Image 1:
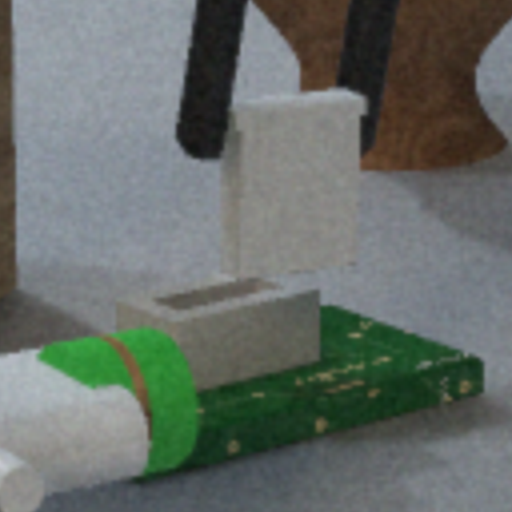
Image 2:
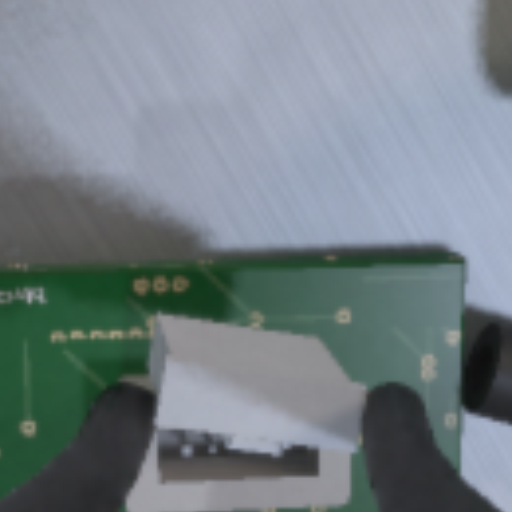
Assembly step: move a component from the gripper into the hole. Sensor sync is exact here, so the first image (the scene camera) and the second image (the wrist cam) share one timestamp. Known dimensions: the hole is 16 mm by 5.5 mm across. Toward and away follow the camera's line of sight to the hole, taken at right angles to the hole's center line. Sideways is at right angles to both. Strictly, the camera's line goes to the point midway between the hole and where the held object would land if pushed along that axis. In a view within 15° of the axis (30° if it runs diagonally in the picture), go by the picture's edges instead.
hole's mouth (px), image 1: (218, 293)
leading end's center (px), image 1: (289, 268)
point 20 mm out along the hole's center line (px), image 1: (217, 132)
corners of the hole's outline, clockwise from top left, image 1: (150, 300), (256, 276), (285, 286), (179, 311)
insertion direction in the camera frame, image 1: [0.02, 0.98, 0.22]
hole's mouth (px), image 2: (238, 453)
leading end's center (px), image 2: (233, 350)
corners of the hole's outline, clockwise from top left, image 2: (157, 430), (318, 422), (318, 475), (158, 483)
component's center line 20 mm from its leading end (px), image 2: (261, 406)
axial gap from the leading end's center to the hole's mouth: 5.7 mm
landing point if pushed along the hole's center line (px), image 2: (225, 337)
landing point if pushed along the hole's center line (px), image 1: (289, 314)

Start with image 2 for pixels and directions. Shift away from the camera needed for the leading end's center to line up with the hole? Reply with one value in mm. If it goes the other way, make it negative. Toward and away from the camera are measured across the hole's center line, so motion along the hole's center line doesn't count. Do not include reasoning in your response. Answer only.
11.3

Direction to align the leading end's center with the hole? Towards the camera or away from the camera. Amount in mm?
away, 11.3 mm

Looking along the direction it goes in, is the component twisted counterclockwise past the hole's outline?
No.

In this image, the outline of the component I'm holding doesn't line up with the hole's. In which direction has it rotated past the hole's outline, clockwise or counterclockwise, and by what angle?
Clockwise, 11°.

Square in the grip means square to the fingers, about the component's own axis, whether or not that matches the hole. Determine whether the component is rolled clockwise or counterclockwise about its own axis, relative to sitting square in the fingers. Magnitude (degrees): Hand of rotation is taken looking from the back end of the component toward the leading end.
clockwise, 11°
